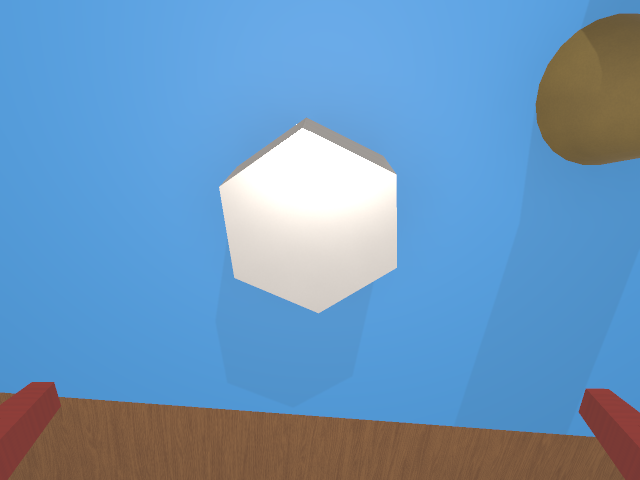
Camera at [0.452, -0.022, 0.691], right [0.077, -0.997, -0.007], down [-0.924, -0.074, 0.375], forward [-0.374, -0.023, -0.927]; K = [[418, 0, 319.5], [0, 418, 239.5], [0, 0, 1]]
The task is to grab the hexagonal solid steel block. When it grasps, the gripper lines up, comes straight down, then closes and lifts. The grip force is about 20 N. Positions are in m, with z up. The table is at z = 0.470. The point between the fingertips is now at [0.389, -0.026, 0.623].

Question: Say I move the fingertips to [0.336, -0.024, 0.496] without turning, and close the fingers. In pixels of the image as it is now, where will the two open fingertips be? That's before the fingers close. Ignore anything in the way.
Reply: [206, 301] and [410, 303]

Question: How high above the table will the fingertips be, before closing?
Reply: 0.026 m

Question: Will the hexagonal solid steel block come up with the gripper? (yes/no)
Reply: no

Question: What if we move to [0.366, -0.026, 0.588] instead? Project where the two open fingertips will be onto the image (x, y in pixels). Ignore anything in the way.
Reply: [136, 371] and [493, 375]

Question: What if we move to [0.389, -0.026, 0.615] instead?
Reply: [77, 370] and [562, 375]

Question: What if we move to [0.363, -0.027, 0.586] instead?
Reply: [140, 376] and [489, 380]

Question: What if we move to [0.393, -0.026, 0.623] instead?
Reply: [54, 379] and [587, 385]
